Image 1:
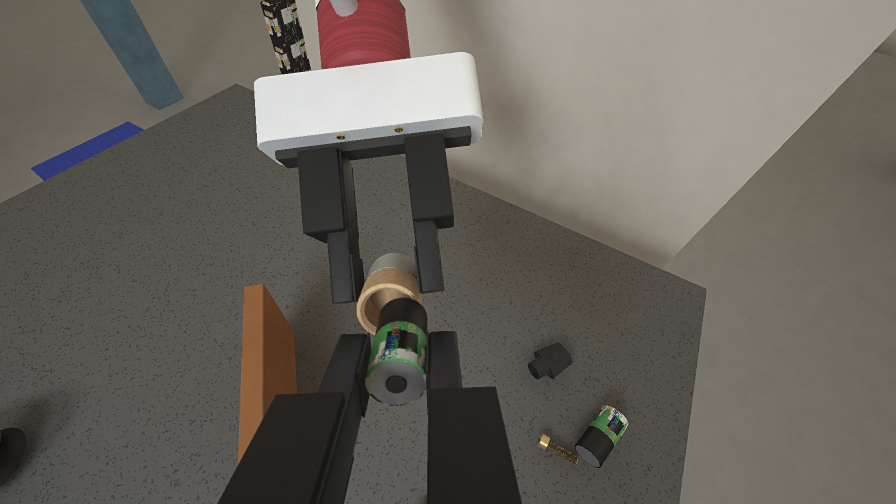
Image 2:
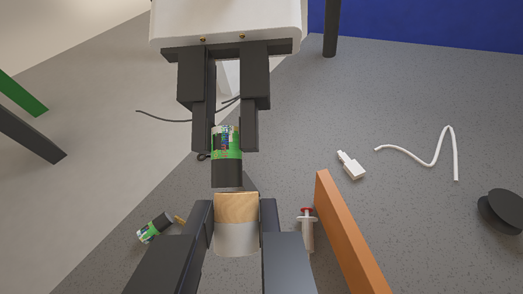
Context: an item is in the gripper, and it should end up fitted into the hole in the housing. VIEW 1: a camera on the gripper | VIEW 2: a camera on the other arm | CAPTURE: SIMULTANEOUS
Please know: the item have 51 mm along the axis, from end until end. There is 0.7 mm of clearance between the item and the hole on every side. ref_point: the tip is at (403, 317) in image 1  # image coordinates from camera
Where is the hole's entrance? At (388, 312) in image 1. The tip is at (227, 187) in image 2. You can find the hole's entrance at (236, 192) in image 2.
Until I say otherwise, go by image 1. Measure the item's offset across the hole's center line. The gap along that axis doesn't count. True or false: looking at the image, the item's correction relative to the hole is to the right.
False

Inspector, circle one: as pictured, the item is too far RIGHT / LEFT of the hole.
Right
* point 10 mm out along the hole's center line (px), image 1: (386, 322)
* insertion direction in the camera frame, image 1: [-0.05, -0.39, 0.92]
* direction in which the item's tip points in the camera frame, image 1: [-0.06, -0.39, 0.92]
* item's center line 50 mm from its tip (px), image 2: (226, 129)
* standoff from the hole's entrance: 3.9 mm
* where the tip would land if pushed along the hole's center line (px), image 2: (227, 192)
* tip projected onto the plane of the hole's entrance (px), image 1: (404, 314)
